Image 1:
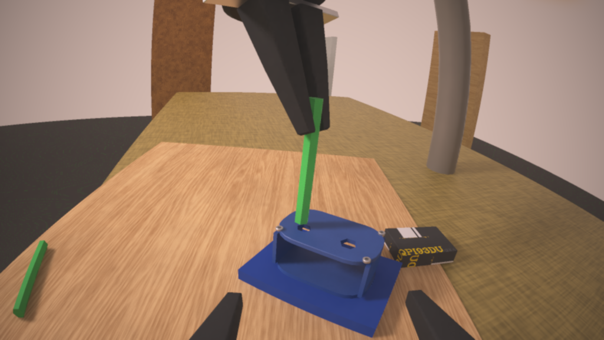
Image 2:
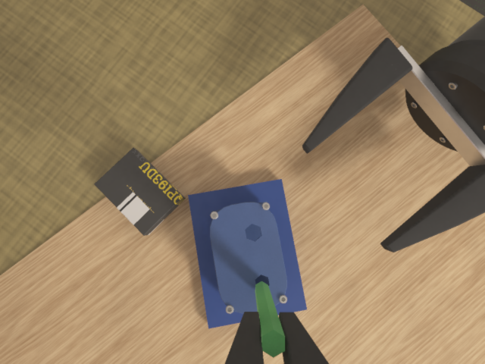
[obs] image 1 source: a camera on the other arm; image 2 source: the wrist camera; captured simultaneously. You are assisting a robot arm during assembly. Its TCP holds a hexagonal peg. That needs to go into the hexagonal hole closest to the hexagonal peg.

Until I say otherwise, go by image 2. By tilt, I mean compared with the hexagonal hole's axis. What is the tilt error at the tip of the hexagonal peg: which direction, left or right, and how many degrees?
Right, 2°
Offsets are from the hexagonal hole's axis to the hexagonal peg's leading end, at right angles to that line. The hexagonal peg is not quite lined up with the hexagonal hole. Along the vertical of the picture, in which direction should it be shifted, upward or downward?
Upward
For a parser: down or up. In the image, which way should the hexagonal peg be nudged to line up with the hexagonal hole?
up
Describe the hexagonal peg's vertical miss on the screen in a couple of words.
Too far down
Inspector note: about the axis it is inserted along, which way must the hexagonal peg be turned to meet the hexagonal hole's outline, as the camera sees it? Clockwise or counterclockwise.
counterclockwise
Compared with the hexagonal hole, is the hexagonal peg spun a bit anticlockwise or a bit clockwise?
clockwise
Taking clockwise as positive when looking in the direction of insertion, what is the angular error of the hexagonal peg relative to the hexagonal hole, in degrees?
11°
